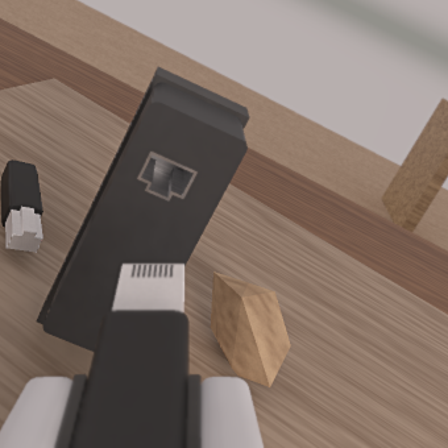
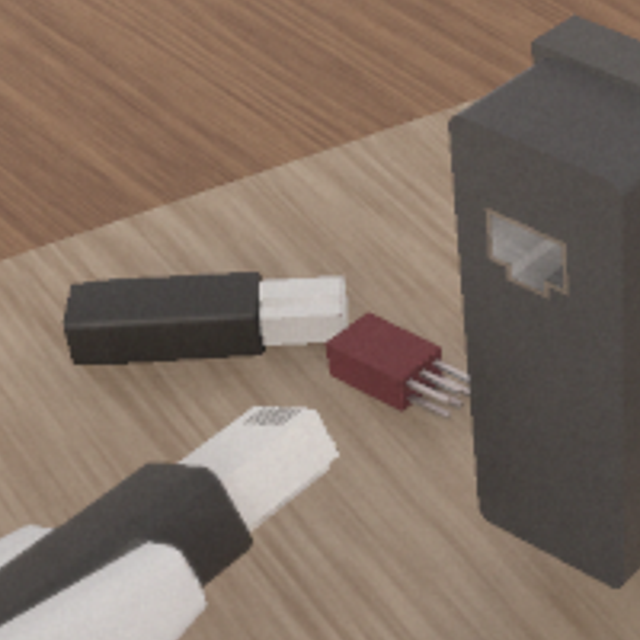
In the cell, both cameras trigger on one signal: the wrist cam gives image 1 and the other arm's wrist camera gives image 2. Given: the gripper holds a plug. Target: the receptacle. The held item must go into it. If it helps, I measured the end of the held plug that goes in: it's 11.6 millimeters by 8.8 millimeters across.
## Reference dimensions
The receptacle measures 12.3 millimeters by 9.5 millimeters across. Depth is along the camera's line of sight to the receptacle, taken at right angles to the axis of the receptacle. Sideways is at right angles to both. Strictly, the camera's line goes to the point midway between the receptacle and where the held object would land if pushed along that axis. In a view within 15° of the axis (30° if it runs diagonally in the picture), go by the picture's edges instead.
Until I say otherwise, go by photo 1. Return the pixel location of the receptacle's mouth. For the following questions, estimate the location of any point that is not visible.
x=167, y=175
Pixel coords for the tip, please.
x=153, y=278
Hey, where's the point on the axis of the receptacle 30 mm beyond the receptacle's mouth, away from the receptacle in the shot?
x=160, y=237
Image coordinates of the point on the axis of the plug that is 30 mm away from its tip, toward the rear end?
x=135, y=423
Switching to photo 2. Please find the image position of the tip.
x=298, y=429
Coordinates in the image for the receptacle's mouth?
x=526, y=251
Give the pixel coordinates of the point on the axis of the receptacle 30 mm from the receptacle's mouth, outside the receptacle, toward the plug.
x=373, y=366
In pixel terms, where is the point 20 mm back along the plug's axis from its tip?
x=168, y=529
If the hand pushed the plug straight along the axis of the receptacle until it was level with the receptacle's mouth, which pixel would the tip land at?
x=527, y=256
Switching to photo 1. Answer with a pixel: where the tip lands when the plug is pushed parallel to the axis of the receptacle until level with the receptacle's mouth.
x=166, y=178
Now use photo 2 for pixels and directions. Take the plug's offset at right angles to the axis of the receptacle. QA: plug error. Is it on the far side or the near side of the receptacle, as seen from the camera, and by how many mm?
Far side, 0.6 mm
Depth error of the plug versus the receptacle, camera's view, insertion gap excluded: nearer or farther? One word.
farther
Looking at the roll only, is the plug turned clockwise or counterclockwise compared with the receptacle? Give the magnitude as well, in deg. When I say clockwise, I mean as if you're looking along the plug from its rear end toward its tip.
Counterclockwise, 25.9°
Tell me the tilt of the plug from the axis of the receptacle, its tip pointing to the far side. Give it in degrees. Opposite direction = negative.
-0.5
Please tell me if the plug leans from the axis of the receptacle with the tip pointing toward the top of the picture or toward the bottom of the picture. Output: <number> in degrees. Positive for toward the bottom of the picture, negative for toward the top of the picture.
-0.5
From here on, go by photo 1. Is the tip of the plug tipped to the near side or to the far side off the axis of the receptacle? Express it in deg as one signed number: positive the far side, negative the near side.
-0.7
